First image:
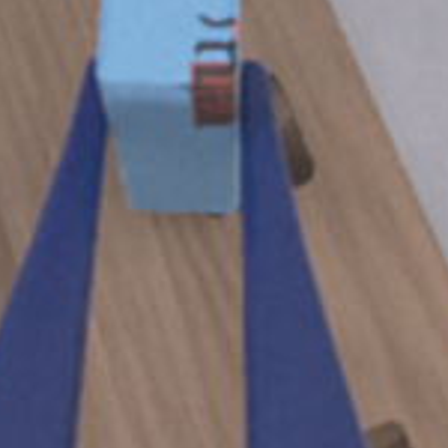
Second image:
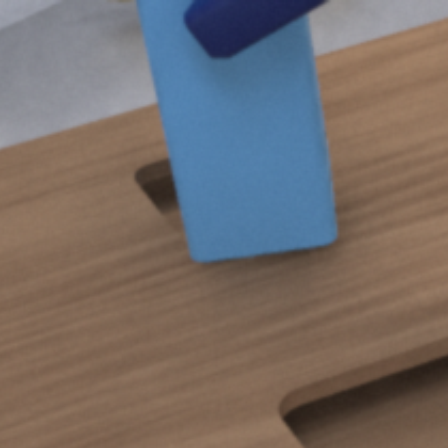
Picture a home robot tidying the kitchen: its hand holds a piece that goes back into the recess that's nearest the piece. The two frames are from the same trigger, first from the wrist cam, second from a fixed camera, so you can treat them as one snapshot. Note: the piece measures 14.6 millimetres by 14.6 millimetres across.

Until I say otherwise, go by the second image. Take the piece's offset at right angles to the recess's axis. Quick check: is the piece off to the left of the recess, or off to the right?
It's off to the right.

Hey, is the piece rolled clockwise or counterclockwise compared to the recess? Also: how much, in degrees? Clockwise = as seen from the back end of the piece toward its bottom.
23° clockwise

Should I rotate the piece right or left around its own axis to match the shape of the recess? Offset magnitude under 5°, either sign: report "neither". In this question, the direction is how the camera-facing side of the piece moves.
Right

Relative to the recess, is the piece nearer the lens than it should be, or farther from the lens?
Nearer

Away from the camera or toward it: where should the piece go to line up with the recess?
Away from it

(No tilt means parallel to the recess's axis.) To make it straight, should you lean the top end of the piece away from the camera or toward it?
away

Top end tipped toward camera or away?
toward

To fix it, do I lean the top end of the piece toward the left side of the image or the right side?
Right side
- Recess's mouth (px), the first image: (240, 142)
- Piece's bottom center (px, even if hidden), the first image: (185, 160)
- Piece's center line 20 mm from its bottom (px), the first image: (179, 108)
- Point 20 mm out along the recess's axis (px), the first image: (248, 103)
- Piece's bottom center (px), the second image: (262, 215)
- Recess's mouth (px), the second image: (232, 186)
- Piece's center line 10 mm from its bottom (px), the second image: (248, 133)
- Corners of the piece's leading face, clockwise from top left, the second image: (199, 187), (321, 169), (328, 246), (201, 263)
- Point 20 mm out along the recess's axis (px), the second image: (218, 11)
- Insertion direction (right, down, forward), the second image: [0.07, 0.75, 0.66]
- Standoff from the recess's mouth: 1.0 mm
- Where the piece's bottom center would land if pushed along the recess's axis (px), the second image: (263, 224)
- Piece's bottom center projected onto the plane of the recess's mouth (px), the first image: (185, 162)
